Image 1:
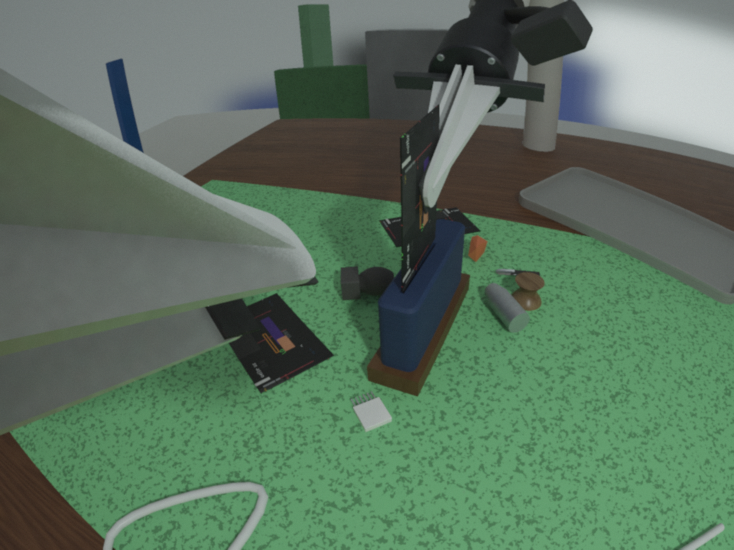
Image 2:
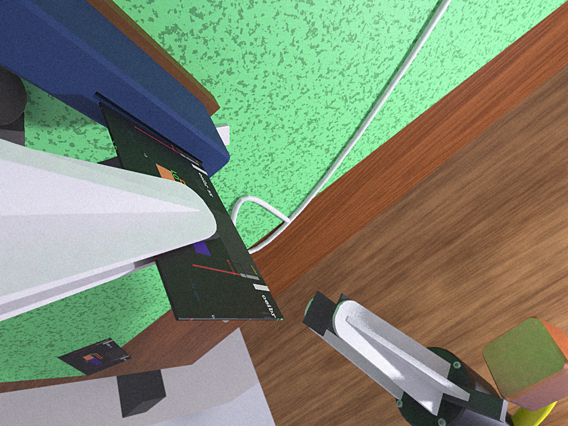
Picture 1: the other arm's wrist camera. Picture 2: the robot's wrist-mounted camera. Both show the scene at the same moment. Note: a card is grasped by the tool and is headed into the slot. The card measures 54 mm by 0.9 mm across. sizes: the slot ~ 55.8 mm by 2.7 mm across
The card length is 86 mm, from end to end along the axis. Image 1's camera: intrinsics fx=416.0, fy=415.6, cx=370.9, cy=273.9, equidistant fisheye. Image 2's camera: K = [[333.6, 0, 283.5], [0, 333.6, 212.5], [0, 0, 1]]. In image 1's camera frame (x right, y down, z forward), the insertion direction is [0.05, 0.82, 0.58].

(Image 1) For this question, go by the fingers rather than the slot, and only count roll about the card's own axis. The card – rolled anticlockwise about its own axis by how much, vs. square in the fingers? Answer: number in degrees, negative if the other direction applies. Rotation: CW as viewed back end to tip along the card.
0
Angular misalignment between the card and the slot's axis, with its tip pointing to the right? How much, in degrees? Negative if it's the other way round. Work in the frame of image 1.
-1
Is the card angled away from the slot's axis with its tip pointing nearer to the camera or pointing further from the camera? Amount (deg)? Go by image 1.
further, 5°
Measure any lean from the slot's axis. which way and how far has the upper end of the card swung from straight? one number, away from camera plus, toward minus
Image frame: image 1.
-5°
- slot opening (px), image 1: (419, 265)
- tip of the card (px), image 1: (419, 263)
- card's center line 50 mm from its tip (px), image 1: (421, 185)
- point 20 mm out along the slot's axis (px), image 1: (420, 235)
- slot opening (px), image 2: (156, 134)
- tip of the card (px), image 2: (158, 137)
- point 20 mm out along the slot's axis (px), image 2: (167, 165)
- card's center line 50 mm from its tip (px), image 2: (200, 227)
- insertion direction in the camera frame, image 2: [-0.41, -0.74, 0.54]
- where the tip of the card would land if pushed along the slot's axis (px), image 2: (157, 134)
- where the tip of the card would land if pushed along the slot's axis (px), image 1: (419, 266)
